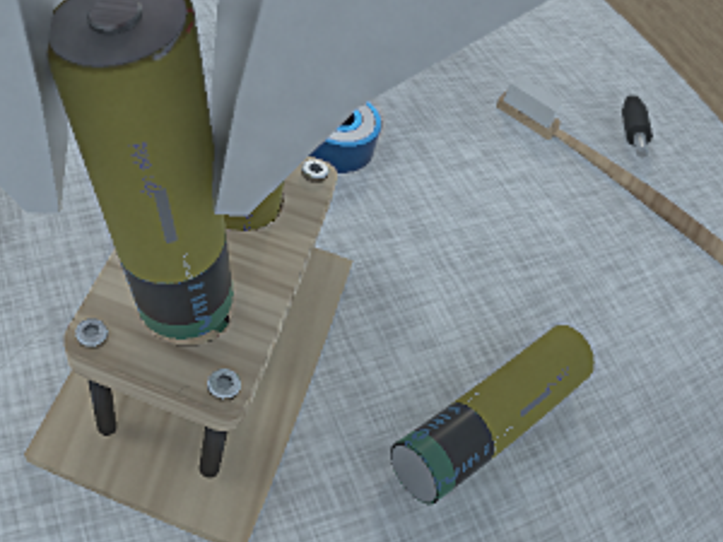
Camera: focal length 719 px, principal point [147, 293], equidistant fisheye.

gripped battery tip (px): [184, 296]
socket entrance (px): [187, 303]
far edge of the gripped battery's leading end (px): [186, 255]
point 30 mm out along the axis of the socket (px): [192, 204]
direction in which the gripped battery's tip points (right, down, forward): [0.16, 0.50, 0.85]
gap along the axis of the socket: 9 mm
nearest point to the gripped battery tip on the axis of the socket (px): [188, 277]
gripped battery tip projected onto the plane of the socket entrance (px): [183, 321]

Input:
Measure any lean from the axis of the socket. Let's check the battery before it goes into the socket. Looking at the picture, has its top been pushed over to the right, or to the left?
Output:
Left

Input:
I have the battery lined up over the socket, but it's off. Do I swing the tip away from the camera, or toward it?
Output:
Toward the camera.

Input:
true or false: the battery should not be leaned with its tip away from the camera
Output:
true

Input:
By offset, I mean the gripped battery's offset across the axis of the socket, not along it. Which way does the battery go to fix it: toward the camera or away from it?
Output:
Away from the camera, 4 mm.

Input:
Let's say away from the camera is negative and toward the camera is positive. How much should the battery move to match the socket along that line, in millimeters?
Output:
-4 mm
